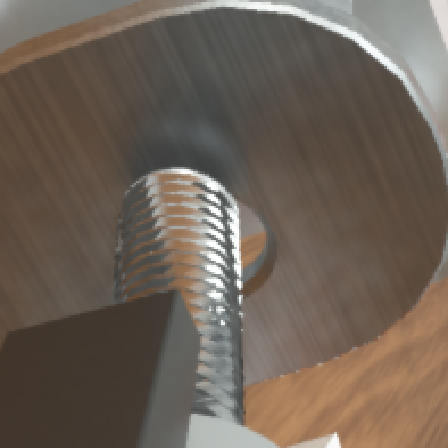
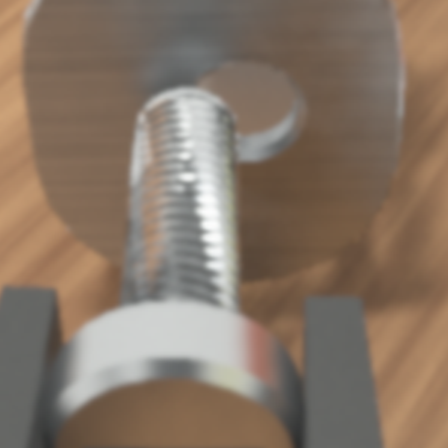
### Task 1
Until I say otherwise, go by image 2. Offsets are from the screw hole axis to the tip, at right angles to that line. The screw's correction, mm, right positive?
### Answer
5.6 mm
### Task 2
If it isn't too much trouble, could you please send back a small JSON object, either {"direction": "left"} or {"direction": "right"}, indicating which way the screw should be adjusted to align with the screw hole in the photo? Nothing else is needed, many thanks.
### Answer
{"direction": "right"}
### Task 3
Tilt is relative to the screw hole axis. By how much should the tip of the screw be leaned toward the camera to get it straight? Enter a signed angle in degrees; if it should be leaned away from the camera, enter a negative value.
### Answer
2°
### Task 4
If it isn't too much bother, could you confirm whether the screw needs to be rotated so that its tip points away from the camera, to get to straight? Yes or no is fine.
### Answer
No
